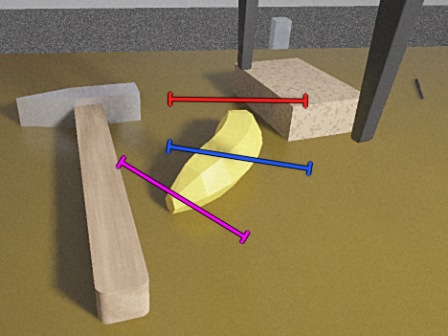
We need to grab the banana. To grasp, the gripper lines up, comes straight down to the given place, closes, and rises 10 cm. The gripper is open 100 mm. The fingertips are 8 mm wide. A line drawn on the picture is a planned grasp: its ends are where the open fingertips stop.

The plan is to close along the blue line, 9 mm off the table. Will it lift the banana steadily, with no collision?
Yes
